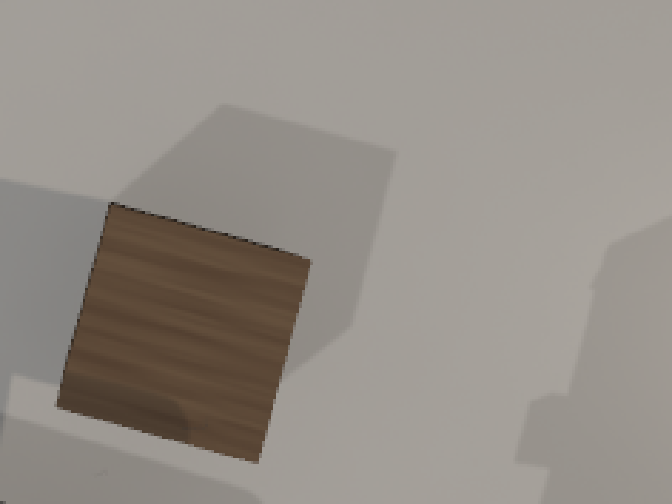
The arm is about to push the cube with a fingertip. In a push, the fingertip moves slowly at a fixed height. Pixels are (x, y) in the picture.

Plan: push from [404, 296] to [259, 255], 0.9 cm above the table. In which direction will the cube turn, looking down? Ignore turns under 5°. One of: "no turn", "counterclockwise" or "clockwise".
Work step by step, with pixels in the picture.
In the picture, it goes mostly left.
The center of mass is at [177, 320]. Projected to the push's height, it's at [174, 315].
The push's line passes above the center of mass.
Pushing left, above the center of mass, turns it counterclockwise.
Answer: counterclockwise
